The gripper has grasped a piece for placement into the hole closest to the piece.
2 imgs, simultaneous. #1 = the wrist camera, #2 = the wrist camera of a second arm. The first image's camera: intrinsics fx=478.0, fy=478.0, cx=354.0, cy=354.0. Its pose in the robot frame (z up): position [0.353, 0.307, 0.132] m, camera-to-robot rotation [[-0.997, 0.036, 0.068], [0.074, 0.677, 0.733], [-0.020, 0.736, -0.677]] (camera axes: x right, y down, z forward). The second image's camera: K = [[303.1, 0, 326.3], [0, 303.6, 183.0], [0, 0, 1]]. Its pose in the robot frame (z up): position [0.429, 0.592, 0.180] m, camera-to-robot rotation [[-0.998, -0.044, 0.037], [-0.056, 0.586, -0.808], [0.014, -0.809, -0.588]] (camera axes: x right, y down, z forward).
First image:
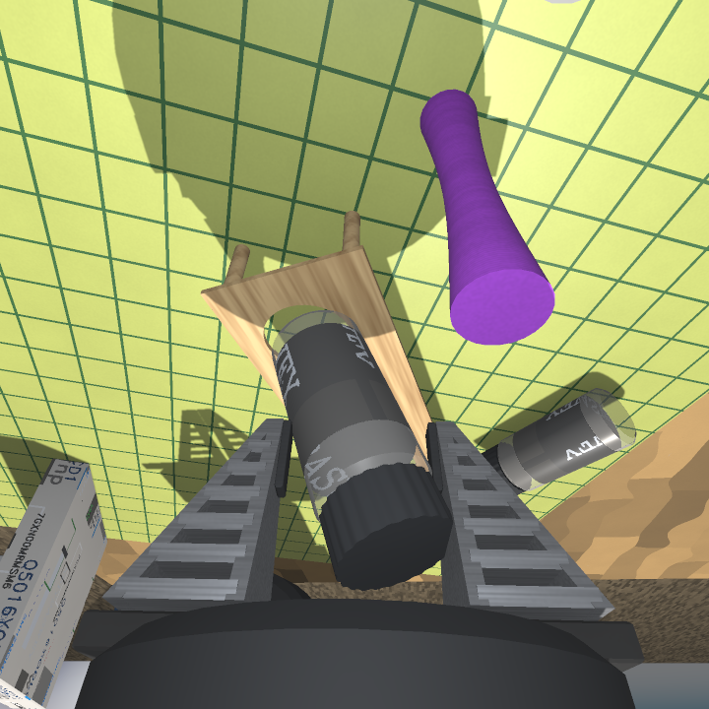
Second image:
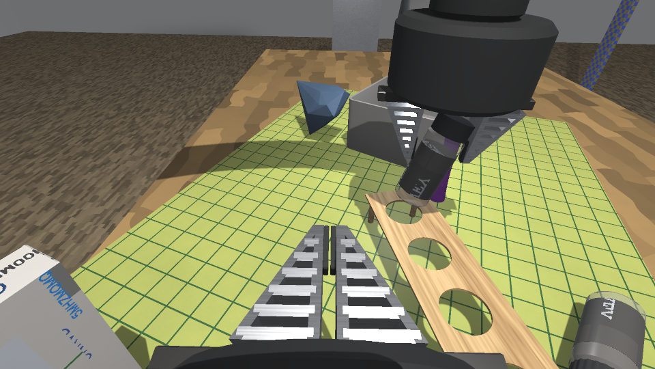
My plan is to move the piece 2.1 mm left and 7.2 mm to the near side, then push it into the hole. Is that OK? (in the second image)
No. Swing the piece's rear end 16.4° left and 11.0° to the near side, pivoting on its leading end. Then make that move, and slide it straight in.
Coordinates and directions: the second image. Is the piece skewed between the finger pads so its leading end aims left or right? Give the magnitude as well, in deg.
18.3° left
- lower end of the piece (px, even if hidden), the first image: (315, 344)
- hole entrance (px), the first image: (307, 338)
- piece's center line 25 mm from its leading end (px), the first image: (338, 403)
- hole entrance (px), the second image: (403, 211)
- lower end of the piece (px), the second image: (409, 197)
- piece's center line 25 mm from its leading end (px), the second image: (425, 170)
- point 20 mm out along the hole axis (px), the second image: (408, 190)
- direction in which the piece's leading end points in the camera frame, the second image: [-0.34, 0.80, 0.49]
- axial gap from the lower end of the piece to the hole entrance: 8.8 mm
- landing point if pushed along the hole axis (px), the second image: (407, 206)
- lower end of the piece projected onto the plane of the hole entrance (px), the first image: (317, 323)
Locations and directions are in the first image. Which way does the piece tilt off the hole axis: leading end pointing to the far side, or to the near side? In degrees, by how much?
9.8° to the far side
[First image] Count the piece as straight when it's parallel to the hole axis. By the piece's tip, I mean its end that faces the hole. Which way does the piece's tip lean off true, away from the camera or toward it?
Away
